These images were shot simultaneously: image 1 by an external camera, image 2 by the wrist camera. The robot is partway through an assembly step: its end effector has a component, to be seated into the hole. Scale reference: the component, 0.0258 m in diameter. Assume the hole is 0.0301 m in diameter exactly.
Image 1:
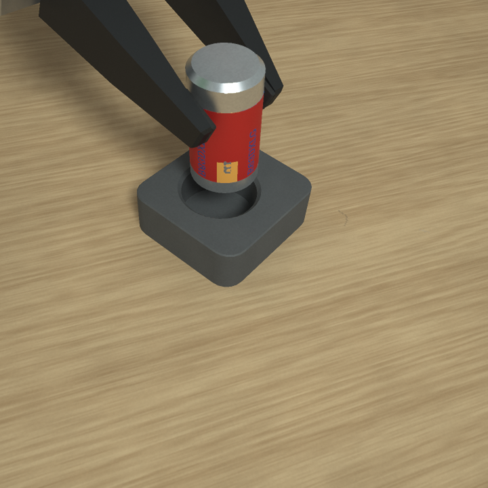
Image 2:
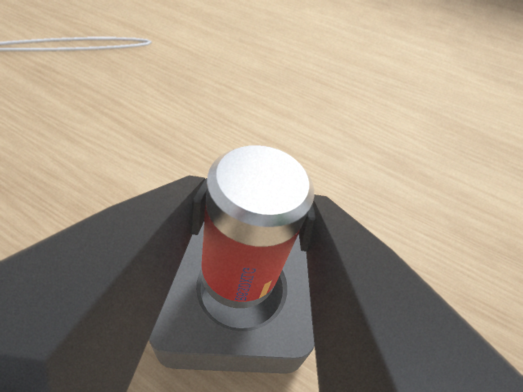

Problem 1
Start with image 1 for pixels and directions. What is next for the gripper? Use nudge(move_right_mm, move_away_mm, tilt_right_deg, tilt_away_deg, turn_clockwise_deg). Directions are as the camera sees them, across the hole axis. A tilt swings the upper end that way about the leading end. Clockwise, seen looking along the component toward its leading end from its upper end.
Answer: nudge(-1.3, -1.3, 2, 3, 0)
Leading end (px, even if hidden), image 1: (224, 172)
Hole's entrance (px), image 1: (219, 187)
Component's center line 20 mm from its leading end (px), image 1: (224, 132)
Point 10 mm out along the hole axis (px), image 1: (220, 169)
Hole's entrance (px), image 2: (242, 284)
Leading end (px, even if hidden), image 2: (238, 274)
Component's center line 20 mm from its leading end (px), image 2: (246, 243)
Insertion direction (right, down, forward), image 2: [-0.11, 0.65, 0.75]
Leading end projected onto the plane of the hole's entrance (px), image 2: (237, 283)
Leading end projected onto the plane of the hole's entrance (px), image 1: (223, 185)
